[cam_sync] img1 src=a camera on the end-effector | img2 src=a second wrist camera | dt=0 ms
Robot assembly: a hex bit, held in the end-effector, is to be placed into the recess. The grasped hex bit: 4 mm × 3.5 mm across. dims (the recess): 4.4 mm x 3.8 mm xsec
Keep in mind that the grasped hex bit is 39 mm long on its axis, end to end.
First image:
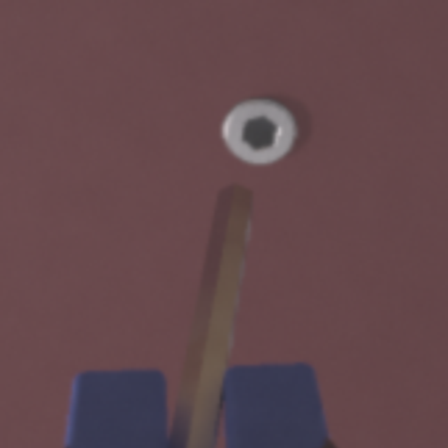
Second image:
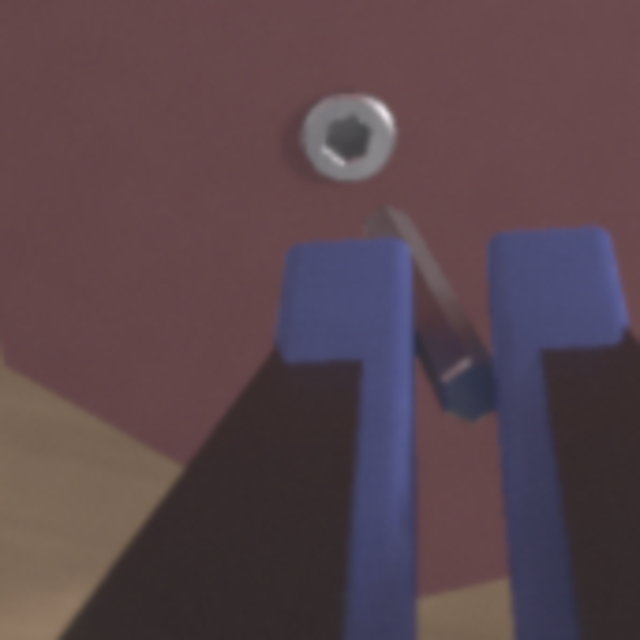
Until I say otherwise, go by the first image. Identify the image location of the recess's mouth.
(260, 133)
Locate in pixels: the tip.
(236, 197)
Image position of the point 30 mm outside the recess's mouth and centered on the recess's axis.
(261, 264)
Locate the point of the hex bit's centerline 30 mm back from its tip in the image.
(199, 405)
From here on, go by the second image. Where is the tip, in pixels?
(386, 229)
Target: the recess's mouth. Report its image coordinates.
(348, 139)
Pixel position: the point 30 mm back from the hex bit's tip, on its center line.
(447, 347)
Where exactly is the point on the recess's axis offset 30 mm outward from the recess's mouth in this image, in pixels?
(358, 281)
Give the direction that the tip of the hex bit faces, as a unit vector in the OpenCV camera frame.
[-0.15, -0.04, 0.99]
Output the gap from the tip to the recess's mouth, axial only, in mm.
18 mm
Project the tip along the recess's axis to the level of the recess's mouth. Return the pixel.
(376, 149)
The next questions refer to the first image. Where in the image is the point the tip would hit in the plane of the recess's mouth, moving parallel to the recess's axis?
(238, 125)
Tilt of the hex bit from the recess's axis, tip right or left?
right
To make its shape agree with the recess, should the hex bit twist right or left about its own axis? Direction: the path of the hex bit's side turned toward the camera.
right
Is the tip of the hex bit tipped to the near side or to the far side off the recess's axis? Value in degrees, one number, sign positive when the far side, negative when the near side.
-8
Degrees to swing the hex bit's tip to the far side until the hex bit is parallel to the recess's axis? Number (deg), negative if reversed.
8
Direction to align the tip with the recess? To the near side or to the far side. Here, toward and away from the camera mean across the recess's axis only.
far side
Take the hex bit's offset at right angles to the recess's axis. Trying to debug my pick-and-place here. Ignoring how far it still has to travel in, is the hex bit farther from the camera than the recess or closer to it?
Closer
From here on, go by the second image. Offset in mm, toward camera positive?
-1 mm
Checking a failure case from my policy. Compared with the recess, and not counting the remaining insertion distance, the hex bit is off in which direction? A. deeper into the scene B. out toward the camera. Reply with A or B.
A
